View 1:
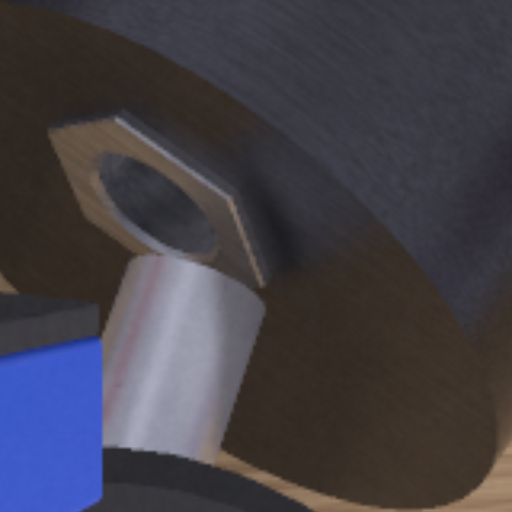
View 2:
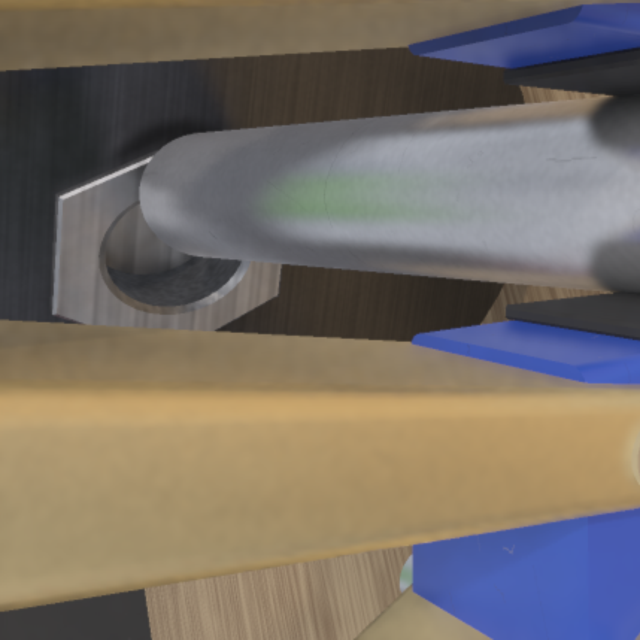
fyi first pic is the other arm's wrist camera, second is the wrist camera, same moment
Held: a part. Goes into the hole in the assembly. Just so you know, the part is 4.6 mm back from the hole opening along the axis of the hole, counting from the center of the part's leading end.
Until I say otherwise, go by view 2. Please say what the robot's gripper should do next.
Swing the part's tail end 11° left and 14° down in the image, pivoting on its leading end. Shift the part 5 mm left and 9 mm down in the image. Then push it straight in.
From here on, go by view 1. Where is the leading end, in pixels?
[196, 287]
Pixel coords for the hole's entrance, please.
[152, 209]
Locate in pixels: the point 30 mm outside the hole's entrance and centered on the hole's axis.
[10, 381]
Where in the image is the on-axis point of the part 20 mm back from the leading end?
[145, 434]
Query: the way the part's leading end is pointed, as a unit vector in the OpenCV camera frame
[0.37, -0.86, 0.36]
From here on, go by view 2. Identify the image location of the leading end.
[210, 194]
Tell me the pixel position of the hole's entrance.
[181, 252]
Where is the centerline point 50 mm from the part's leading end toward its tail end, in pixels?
[422, 194]
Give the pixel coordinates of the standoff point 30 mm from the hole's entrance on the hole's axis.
[257, 332]
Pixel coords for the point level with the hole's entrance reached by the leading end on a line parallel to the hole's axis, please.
[199, 185]
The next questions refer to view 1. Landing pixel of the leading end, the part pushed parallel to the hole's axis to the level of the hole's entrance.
[216, 262]
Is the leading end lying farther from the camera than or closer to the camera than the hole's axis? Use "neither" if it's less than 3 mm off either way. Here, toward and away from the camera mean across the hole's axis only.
neither
